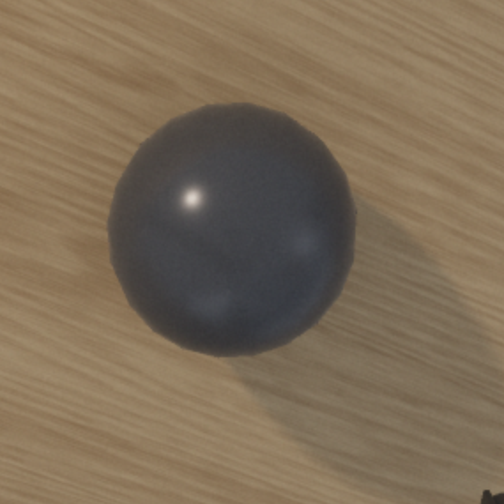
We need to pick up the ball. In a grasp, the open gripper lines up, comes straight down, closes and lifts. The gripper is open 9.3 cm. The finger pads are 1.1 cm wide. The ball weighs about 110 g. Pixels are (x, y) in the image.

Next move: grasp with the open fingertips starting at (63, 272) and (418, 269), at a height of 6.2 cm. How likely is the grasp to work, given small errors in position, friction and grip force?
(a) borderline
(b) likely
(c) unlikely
c
